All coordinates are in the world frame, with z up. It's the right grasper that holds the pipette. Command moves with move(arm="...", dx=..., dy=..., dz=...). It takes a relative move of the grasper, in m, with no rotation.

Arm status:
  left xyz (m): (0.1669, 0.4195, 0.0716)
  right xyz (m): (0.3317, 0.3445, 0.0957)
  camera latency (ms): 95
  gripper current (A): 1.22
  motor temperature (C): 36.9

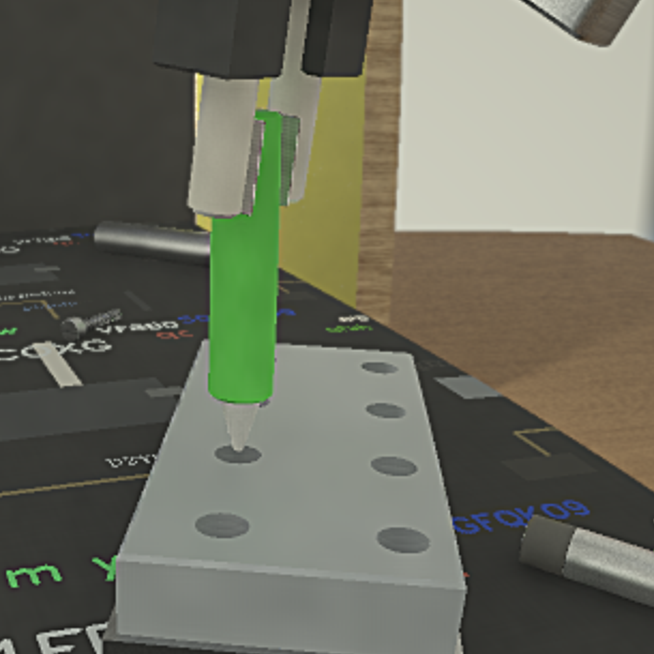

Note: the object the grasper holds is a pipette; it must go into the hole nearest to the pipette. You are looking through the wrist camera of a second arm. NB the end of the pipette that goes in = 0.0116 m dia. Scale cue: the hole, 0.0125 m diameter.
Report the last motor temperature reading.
36.9 C
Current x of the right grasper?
0.3317
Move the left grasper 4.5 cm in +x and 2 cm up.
move(arm="left", dx=0.0450, dy=0.0000, dz=0.0200)
